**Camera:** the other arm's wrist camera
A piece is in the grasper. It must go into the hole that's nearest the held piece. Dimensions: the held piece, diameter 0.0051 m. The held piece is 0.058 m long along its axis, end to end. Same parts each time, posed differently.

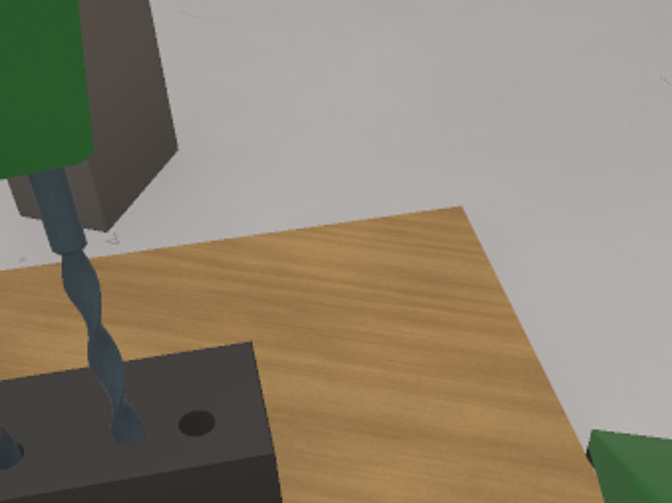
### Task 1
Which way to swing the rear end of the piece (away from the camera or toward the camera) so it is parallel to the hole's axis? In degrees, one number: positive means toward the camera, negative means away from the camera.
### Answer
+16.8

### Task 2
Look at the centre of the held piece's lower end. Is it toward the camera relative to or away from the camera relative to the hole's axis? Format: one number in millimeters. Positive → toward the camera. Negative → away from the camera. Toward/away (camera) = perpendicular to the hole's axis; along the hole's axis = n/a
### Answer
+0.4
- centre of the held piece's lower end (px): (129, 439)

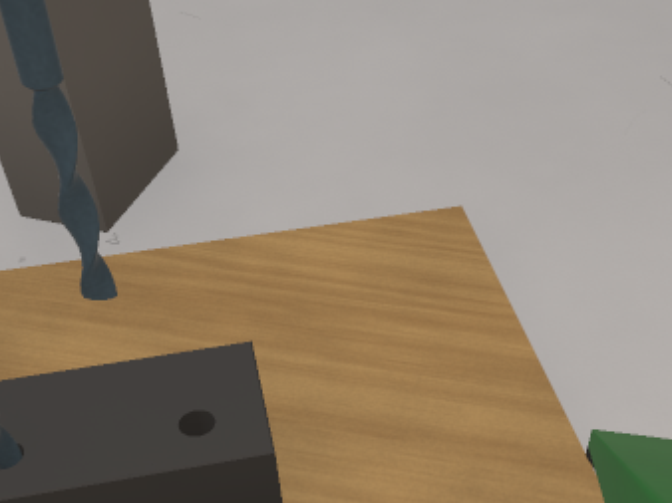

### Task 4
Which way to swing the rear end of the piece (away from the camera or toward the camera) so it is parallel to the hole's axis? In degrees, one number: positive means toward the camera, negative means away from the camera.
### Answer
-1.0

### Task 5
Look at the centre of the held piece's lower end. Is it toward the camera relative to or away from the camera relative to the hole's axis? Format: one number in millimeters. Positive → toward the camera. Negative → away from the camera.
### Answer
-6.0
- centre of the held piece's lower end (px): (99, 295)

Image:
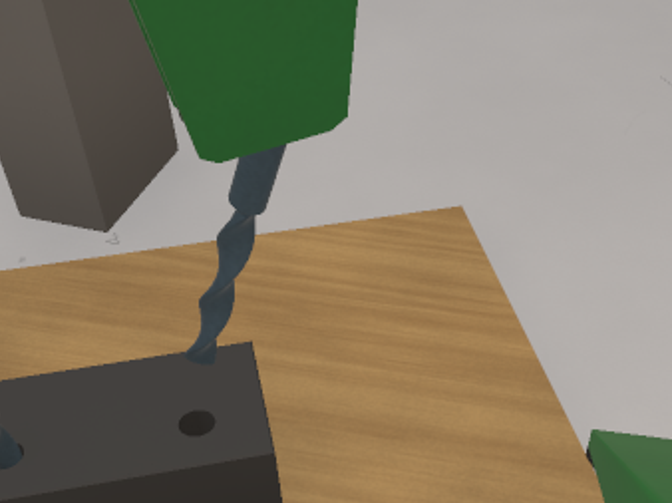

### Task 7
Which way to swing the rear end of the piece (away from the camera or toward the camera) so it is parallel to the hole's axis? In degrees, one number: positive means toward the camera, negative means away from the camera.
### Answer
-11.7

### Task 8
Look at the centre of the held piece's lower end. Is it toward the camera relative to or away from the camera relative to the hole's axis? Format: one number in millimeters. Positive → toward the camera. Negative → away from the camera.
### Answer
-2.4
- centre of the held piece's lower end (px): (199, 358)

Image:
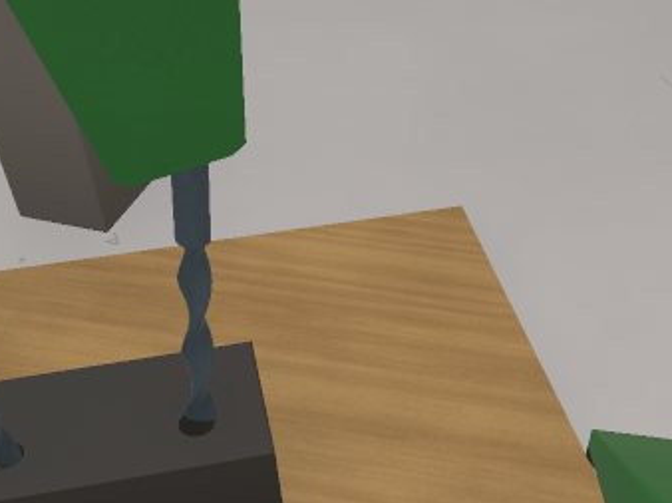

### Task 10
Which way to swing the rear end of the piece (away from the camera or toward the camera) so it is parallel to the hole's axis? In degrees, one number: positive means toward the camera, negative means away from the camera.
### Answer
+4.7

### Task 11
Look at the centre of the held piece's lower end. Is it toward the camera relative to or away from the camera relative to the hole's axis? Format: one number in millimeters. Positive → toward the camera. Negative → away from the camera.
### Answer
-0.9
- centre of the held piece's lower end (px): (200, 416)
